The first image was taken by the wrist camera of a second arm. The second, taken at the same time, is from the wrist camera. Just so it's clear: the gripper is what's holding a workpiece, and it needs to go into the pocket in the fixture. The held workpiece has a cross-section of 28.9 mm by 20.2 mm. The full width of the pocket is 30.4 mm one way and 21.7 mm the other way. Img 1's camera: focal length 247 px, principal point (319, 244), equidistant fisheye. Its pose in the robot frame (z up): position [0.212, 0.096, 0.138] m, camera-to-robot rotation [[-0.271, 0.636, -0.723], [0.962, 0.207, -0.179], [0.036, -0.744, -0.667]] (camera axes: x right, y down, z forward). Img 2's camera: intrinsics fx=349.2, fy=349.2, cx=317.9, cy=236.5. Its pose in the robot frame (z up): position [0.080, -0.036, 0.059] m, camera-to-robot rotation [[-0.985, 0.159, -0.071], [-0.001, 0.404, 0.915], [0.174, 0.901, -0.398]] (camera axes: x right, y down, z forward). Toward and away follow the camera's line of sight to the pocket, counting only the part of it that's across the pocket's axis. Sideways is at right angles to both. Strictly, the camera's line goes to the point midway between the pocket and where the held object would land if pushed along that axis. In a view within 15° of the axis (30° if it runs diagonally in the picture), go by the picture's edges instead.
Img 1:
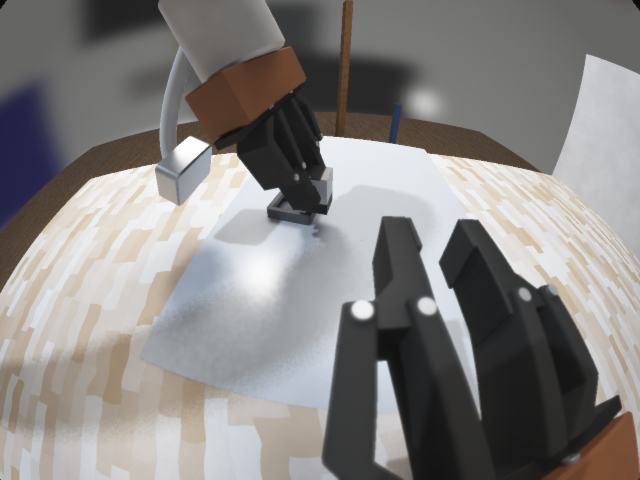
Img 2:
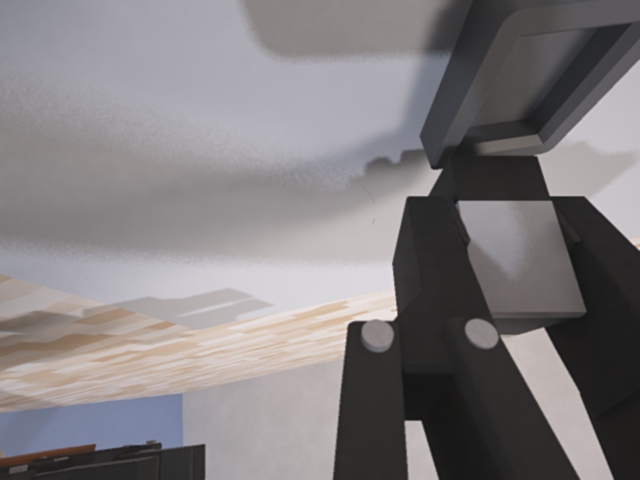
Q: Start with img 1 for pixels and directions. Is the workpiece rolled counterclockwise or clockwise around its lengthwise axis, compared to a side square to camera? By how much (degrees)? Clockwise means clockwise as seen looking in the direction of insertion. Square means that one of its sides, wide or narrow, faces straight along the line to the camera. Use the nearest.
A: clockwise, 18°
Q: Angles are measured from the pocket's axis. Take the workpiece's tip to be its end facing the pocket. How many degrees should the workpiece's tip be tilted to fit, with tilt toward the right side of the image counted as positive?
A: -4°
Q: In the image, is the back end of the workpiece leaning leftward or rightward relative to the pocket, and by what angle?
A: Leftward, 4°
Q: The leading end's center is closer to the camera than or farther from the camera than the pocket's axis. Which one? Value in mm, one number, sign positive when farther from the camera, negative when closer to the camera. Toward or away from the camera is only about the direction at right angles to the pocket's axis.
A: -14.9
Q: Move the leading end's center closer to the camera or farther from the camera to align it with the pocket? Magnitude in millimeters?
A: farther, 14.9 mm
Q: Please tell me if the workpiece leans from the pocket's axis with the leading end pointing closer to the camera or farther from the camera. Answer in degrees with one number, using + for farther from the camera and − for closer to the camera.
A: 9
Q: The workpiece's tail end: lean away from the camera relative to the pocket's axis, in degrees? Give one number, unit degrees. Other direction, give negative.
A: -9
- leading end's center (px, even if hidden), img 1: (314, 205)
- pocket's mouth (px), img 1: (294, 202)
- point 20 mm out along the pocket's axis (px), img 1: (293, 184)
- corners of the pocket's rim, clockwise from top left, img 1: (283, 194), (312, 199), (305, 211), (275, 205)
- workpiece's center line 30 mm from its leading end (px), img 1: (312, 178)
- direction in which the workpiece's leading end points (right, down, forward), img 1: [0.02, 0.62, 0.78]
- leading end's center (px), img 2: (468, 187)
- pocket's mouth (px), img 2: (534, 101)
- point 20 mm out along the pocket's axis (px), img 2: (577, 178)
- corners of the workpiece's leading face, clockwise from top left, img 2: (451, 155), (531, 155), (481, 211), (420, 211)
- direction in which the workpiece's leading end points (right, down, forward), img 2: [0.00, -0.91, 0.41]
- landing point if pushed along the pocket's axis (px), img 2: (460, 167)
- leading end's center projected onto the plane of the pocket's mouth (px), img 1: (313, 211)
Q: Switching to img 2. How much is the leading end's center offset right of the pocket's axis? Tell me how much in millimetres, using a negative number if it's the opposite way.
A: -20.1
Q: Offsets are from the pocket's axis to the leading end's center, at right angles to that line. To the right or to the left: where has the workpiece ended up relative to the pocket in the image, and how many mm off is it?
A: To the left, 20.1 mm
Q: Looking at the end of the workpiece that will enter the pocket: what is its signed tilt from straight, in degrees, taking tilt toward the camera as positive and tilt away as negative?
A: -6°
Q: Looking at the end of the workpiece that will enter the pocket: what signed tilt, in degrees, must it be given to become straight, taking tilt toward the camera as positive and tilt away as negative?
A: 6°
